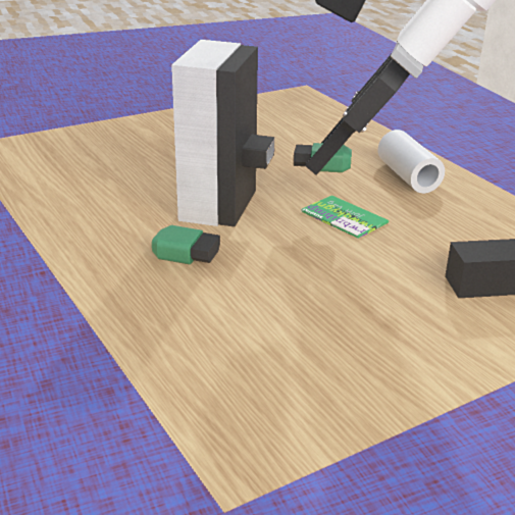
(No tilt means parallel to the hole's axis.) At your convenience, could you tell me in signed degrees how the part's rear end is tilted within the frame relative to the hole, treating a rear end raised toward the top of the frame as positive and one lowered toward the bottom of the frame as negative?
+3.3°
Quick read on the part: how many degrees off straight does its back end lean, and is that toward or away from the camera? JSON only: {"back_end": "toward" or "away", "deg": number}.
{"back_end": "away", "deg": 6.0}
